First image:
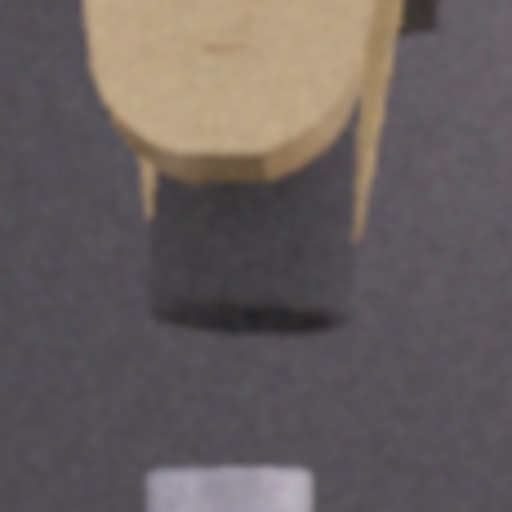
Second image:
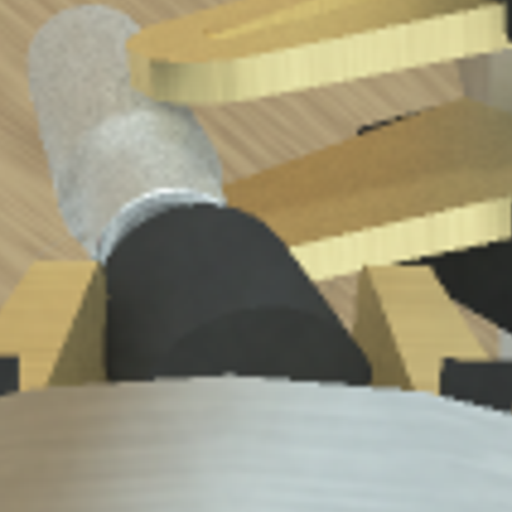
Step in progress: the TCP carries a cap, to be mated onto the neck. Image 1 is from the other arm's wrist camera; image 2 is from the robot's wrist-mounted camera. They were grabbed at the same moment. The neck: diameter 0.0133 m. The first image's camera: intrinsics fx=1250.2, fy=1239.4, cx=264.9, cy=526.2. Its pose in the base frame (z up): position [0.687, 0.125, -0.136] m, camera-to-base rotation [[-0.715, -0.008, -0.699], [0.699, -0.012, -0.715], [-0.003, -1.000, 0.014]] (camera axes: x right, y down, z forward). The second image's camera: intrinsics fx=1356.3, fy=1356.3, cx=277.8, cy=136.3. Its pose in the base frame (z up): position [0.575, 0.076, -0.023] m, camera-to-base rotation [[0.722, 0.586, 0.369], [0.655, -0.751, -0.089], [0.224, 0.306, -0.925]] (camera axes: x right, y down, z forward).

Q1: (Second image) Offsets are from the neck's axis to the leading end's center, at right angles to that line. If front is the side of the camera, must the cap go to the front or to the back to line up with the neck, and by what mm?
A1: To the back, 1.6 mm.
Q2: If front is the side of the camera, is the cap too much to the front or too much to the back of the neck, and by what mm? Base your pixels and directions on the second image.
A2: Too much to the front, 1.6 mm.
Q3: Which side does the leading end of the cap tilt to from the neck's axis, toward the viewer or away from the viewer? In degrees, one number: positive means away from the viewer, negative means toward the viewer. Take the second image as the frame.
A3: +2
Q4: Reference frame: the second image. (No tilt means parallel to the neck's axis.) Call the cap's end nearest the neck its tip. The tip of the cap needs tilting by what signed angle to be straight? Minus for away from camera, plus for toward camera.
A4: +2°
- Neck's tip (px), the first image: [228, 472]
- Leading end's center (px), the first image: [249, 320]
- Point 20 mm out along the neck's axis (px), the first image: [227, 227]
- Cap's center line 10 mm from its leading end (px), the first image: [254, 197]
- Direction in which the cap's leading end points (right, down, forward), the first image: [-0.04, 1.00, 0.00]
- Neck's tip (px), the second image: [172, 261]
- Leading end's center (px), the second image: [197, 302]
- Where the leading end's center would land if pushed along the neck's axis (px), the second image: [171, 242]
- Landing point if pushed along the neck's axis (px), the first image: [249, 472]
